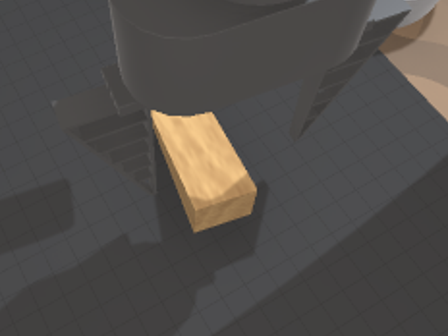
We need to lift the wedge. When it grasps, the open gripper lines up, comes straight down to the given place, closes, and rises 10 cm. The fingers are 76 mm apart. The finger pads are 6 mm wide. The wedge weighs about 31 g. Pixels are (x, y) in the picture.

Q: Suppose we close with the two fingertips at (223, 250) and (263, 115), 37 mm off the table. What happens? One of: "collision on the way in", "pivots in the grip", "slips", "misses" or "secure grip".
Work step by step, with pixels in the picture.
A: Way in: clear.
Between the pads: nothing. They close 7 mm short of it.
Answer: misses
